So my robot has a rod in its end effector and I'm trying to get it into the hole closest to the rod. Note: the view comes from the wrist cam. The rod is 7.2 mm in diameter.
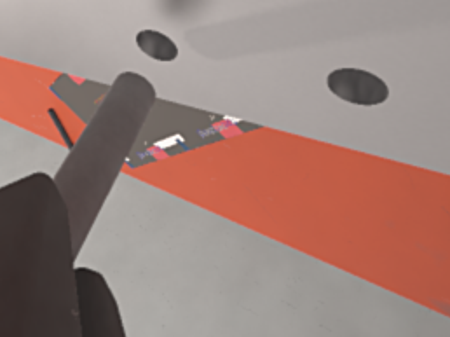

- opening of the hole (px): (156, 45)
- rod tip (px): (134, 90)
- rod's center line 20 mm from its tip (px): (83, 181)
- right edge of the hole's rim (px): (176, 56)
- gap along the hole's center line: 10 mm
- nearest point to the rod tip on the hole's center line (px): (134, 90)
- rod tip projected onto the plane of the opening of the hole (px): (156, 45)
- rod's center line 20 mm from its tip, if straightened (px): (81, 201)
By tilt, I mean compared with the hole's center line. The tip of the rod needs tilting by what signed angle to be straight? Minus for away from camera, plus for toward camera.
+14°
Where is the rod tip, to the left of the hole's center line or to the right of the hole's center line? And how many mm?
0 mm
